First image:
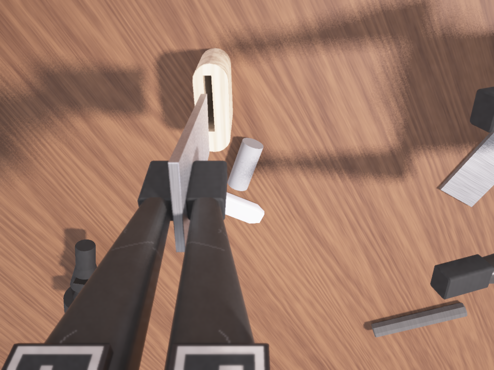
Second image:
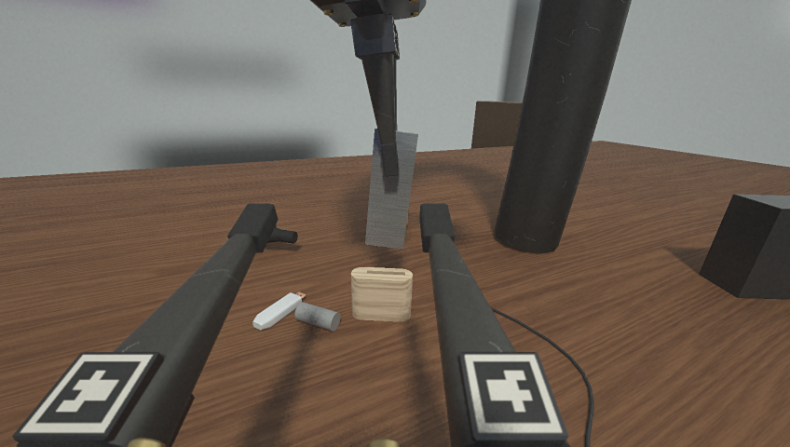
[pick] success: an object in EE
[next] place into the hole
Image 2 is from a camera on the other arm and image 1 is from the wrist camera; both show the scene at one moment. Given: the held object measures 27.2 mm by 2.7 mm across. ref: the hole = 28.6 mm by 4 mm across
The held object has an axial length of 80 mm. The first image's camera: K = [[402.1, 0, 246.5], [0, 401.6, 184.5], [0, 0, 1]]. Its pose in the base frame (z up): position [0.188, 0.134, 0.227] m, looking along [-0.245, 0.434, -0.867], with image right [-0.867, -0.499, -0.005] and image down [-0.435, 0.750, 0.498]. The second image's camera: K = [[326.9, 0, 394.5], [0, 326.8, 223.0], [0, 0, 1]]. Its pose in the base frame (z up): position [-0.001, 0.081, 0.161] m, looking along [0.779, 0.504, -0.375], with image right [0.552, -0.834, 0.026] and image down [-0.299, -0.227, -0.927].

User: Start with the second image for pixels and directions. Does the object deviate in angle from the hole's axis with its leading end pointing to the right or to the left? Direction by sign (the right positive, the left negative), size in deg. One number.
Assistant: -4.7
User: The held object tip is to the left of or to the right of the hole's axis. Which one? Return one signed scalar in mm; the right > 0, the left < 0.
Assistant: -1.7
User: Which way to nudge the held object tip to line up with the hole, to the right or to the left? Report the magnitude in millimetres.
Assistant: 1.7 mm right
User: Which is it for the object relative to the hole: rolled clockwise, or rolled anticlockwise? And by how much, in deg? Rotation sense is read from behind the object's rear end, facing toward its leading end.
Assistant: 1.1° clockwise
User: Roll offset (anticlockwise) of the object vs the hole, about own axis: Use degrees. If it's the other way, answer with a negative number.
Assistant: -1.1
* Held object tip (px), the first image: [205, 124]
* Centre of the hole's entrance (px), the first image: [209, 104]
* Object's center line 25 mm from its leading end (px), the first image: [199, 142]
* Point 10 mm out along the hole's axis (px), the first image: [207, 111]
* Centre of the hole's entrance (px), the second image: [386, 272]
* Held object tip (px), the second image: [384, 246]
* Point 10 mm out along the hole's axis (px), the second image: [386, 260]
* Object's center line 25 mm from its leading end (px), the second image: [387, 213]
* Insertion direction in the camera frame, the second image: [-0.03, 0.93, 0.37]
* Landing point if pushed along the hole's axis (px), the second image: [383, 272]
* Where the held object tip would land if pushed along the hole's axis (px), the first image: [209, 107]
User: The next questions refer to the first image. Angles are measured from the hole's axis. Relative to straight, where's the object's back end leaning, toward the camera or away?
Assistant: It's leaning toward the camera.
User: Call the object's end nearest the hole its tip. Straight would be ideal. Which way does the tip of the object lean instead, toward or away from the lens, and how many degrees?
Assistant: Away from the lens, 4.7°
